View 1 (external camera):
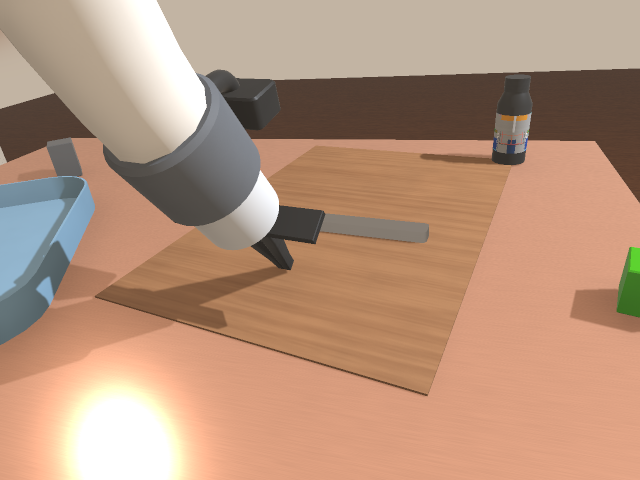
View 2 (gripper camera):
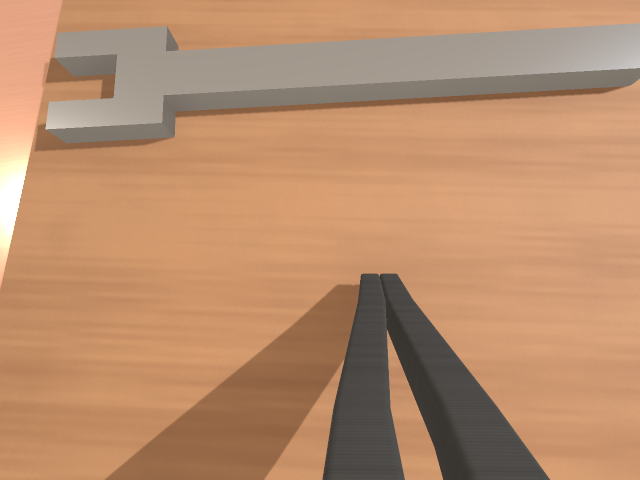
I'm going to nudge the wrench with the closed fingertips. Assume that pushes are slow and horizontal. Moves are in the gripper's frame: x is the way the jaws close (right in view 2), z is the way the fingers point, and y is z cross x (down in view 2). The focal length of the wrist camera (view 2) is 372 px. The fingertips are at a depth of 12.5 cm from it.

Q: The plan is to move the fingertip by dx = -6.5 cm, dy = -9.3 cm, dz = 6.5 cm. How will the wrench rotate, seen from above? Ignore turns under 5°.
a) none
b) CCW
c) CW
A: c
